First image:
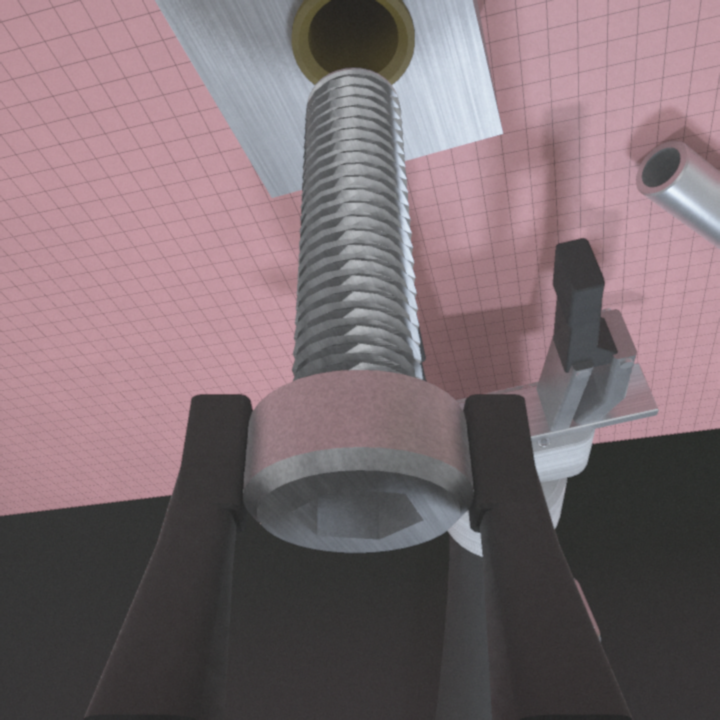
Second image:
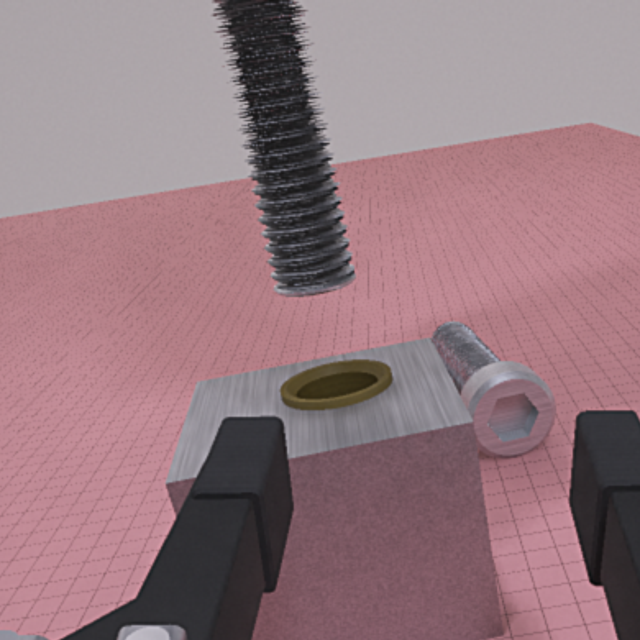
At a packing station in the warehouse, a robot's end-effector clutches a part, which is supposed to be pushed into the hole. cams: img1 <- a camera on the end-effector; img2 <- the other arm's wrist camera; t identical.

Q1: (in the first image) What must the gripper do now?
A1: It's lined up and straight, so slide it straight in.
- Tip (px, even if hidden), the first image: (353, 108)
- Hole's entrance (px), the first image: (353, 44)
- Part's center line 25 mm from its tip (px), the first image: (354, 192)
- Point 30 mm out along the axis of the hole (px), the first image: (353, 128)
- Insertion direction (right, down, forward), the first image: [0.00, -0.81, 0.59]
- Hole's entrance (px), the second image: (335, 379)
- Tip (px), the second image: (315, 285)
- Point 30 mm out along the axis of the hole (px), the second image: (310, 259)
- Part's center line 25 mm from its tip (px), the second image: (293, 175)
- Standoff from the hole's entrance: 23.7 mm
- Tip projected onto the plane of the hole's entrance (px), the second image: (335, 379)
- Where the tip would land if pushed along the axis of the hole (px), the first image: (353, 43)
